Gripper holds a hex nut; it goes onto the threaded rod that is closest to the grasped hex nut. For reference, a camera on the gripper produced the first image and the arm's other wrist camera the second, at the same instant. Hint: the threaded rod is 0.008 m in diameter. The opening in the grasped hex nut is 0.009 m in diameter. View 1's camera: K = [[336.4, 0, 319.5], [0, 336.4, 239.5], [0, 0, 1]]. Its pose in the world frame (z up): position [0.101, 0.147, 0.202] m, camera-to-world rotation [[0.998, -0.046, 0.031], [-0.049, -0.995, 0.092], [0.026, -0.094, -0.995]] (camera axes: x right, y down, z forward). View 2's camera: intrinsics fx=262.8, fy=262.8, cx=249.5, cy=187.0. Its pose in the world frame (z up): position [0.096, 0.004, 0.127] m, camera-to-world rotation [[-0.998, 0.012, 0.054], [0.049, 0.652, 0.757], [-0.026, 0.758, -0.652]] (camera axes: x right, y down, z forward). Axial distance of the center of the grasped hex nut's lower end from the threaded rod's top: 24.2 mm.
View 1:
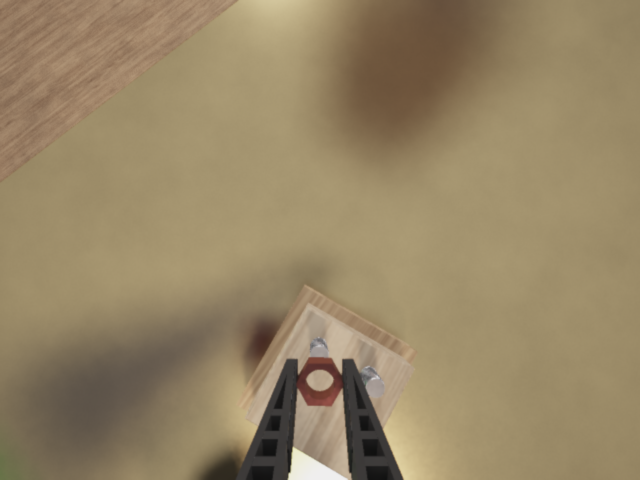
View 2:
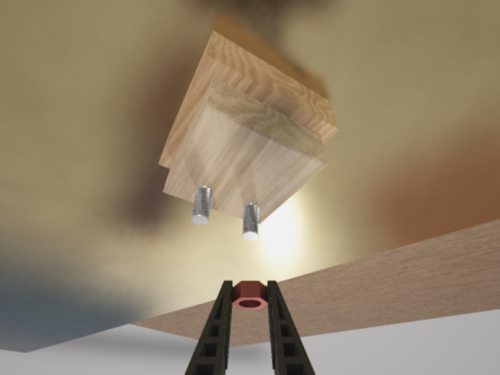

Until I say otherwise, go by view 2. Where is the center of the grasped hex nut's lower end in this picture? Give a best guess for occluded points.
[250, 286]
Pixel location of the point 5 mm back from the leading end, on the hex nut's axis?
[250, 299]
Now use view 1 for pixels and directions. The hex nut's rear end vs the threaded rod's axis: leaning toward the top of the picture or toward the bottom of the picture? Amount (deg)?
Down, 3°
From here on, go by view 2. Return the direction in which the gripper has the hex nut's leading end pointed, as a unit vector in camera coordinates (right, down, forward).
[0.00, -0.73, 0.69]
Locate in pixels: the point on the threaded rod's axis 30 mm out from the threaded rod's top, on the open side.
[248, 302]
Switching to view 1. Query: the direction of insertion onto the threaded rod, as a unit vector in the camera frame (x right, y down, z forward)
[-0.03, 0.09, 1.00]
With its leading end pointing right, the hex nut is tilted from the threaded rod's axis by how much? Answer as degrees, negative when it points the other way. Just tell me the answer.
+1
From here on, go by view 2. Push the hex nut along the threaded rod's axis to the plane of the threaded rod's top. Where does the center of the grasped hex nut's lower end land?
[251, 235]
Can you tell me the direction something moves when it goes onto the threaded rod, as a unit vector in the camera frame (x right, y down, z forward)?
[0.03, -0.76, 0.65]
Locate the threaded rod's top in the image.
[250, 236]
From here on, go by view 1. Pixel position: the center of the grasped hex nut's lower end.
[319, 376]
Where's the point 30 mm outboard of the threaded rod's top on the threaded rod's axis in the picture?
[321, 379]
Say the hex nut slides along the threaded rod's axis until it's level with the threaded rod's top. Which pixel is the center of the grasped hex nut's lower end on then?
[318, 357]
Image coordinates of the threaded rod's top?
[319, 355]
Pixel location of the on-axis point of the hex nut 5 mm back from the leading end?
[319, 382]
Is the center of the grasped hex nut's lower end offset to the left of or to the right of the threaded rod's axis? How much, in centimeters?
Left, 0.05 cm
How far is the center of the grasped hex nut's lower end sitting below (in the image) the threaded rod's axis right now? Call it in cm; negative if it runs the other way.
+0.09
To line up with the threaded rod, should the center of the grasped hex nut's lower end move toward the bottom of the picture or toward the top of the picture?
Up
